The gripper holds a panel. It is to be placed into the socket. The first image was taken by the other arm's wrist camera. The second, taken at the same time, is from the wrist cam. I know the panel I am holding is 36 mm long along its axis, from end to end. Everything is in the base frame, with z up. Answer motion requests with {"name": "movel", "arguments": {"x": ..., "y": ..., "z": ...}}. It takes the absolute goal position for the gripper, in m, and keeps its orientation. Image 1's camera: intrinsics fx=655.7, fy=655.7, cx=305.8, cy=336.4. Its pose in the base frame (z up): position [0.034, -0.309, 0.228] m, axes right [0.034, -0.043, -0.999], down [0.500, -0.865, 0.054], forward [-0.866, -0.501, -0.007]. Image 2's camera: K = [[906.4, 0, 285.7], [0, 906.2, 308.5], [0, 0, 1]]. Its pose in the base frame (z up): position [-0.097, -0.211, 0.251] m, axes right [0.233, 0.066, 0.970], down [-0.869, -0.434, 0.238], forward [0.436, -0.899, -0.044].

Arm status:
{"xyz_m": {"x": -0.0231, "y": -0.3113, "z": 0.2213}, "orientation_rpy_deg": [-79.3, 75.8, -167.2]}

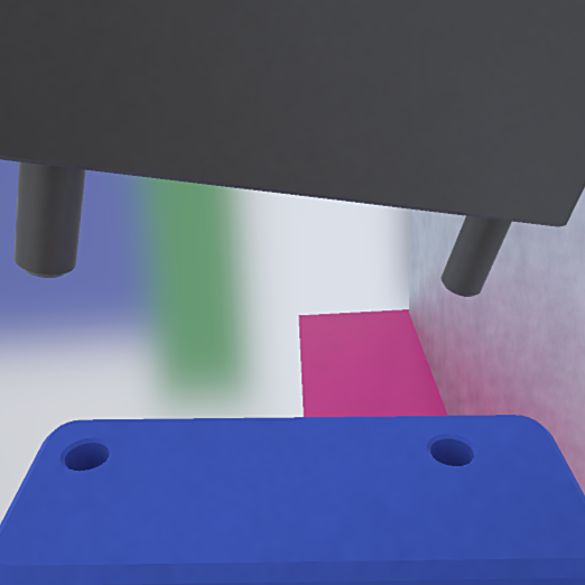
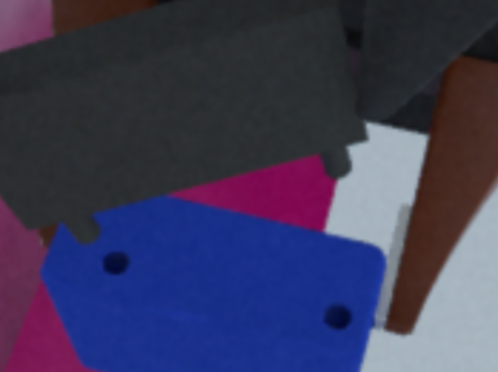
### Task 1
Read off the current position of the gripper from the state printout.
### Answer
{"x": -0.0231, "y": -0.3113, "z": 0.2213}
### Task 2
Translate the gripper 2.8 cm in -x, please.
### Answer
{"name": "movel", "arguments": {"x": -0.0511, "y": -0.3113, "z": 0.2213}}
